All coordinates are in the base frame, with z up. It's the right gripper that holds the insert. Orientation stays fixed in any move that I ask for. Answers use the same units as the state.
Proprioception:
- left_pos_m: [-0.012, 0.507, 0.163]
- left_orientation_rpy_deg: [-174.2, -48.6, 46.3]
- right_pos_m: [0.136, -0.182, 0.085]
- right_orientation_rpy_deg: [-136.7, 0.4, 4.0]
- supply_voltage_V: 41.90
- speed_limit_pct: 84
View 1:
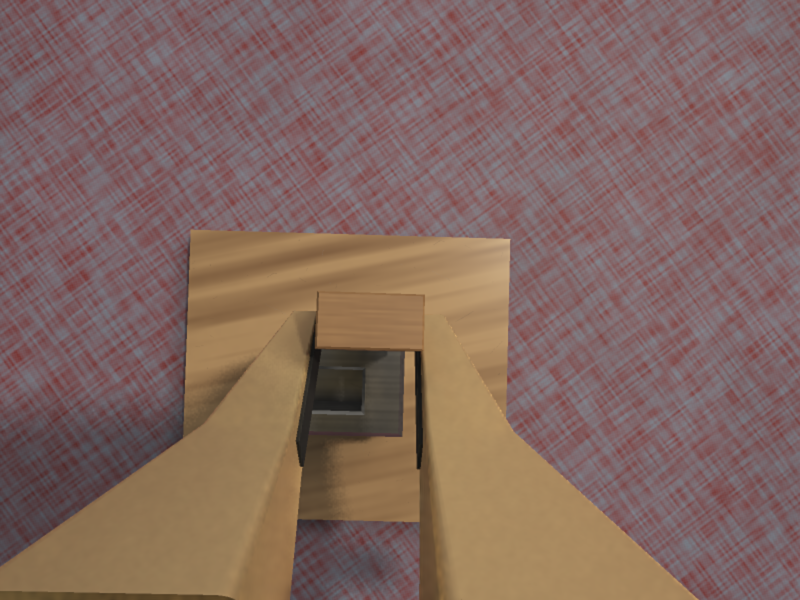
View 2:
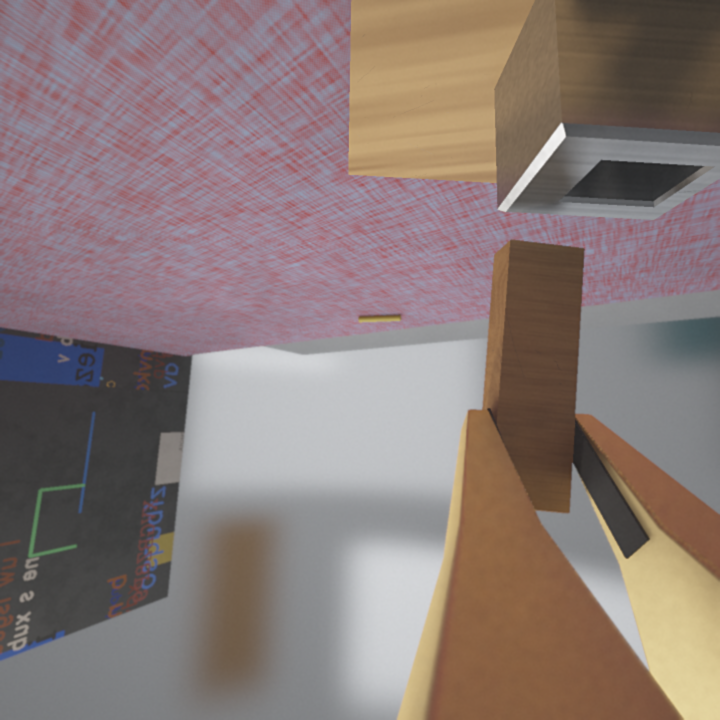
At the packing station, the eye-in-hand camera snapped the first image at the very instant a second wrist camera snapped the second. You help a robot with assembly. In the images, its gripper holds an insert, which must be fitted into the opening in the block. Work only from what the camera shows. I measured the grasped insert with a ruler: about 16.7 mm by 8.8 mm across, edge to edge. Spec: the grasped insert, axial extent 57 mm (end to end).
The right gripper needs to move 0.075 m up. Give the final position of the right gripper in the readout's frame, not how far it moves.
[0.136, -0.182, 0.160]
